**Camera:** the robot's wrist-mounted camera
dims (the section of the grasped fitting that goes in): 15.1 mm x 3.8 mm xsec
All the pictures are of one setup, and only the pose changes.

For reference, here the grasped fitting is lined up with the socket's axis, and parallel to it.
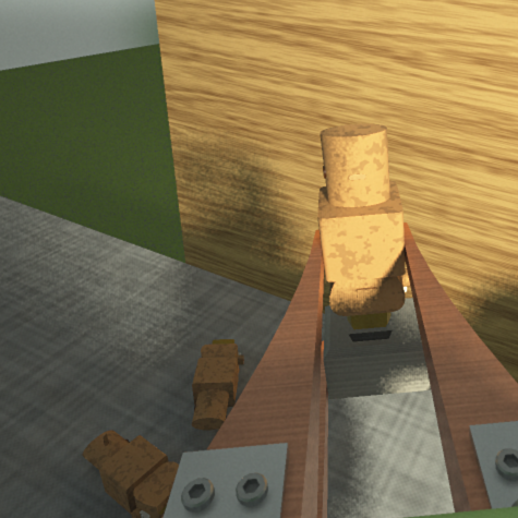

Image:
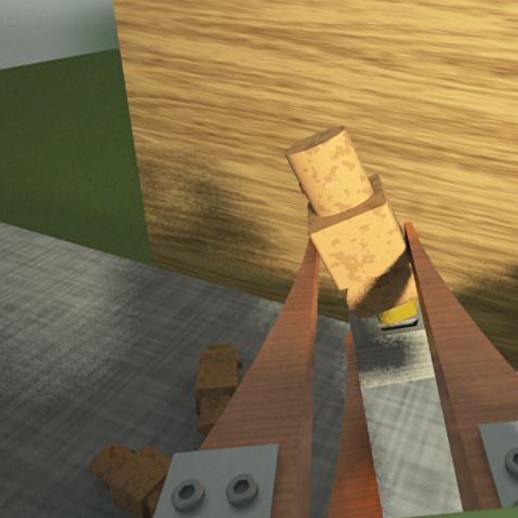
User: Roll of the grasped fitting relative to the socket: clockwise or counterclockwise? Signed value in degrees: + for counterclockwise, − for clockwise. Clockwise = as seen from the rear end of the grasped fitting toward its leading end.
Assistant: -2.7
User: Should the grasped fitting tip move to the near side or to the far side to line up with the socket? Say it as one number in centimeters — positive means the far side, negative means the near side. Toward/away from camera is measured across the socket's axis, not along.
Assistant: +0.49
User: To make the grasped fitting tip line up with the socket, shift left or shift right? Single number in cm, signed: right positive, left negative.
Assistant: -0.06

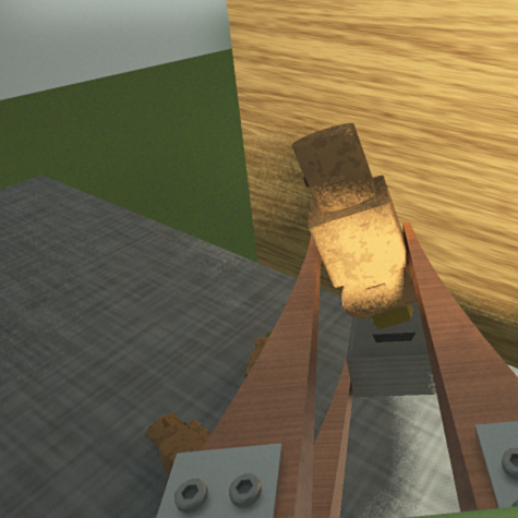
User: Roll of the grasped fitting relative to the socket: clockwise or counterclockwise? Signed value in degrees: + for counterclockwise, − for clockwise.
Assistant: +7.4
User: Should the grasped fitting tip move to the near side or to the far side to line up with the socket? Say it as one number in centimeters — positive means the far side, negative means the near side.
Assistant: +0.17
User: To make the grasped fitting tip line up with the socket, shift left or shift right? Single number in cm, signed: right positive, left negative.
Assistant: -0.08

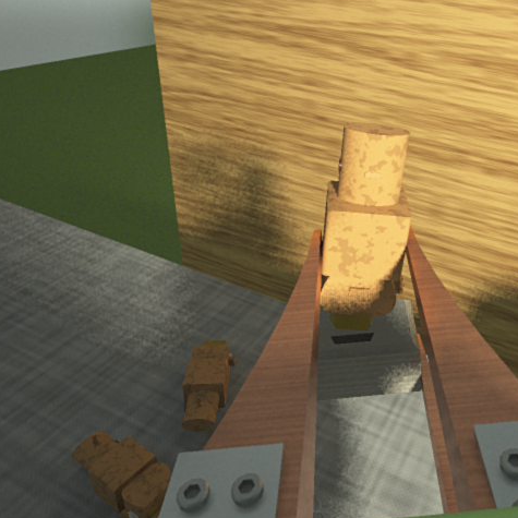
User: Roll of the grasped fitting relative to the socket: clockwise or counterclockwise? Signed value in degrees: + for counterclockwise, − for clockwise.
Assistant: 0.0
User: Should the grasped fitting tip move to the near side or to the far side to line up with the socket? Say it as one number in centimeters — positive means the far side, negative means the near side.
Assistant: +0.19

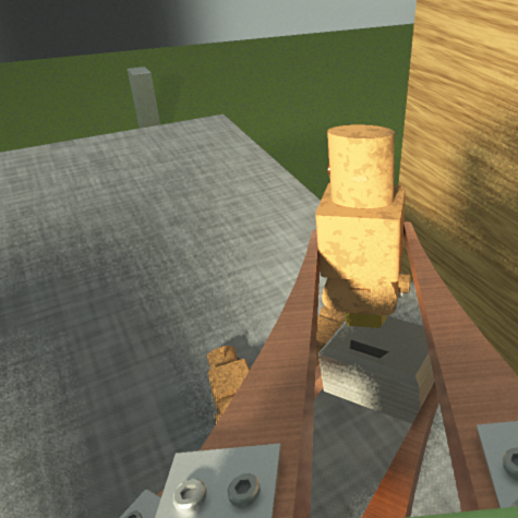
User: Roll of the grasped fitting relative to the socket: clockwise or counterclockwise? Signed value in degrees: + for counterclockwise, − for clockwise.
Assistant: +20.4
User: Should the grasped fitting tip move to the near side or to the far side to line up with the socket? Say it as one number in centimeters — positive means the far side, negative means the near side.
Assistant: 0.00
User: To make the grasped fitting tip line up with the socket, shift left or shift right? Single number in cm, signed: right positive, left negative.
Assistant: 0.00

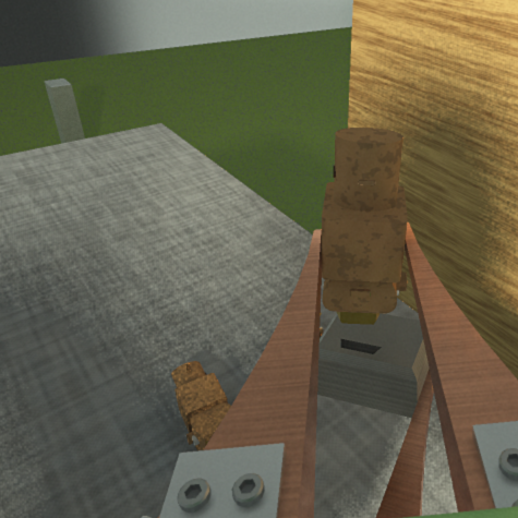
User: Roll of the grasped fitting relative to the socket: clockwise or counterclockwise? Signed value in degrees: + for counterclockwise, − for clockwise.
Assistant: +19.9
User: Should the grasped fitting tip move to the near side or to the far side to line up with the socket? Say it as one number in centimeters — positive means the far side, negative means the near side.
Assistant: -0.30
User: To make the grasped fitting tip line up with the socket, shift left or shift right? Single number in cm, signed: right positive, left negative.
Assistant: -0.06
